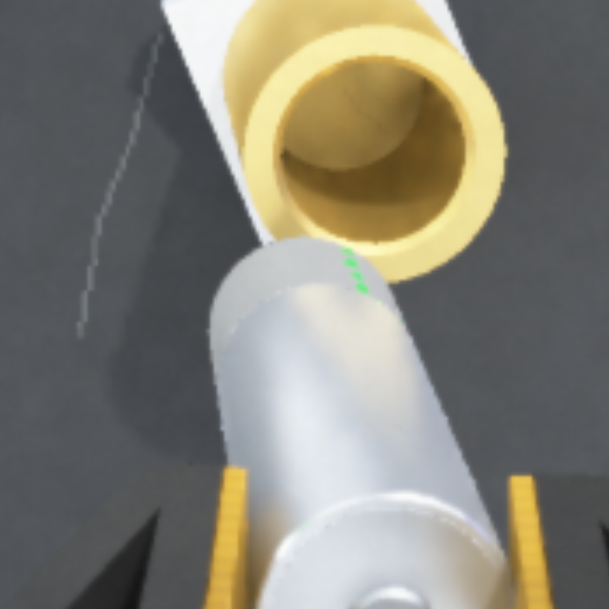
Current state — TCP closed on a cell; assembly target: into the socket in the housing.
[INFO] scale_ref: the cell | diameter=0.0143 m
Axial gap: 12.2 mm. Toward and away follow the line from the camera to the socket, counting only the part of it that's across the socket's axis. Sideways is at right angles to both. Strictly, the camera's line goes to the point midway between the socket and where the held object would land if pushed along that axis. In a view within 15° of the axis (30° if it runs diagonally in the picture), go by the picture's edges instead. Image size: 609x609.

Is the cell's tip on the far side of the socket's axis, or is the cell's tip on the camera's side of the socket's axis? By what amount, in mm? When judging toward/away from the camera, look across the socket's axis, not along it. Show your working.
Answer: Tip at [303, 328], socket at [374, 155]
Gap along the axis ≈ 12.2 mm
Pushed straight in, it lands at [289, 280]
Its miss has a component of 85.7 px away from the camera
Scale that way ≈ 12.12 px/mm
Offset = 85.7 / 12.12 = 7.1 mm
Final answer: 7.1 mm to the far side

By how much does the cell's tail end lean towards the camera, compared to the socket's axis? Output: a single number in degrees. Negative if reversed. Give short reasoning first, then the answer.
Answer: If it were straight, the cell would be seen about 19° from end-on
It's seen about 19° from end-on
Its tail end leans 19 - 19 = 0°
Final answer: 0

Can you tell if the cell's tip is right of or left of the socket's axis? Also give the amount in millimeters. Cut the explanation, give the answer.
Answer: 10.0 mm left

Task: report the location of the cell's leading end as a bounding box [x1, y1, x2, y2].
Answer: [208, 235, 397, 419]

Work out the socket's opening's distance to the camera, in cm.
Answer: 18.3 cm

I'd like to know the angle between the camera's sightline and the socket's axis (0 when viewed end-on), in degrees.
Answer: 15

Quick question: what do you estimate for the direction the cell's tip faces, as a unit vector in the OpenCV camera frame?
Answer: [-0.03, -0.10, 0.99]
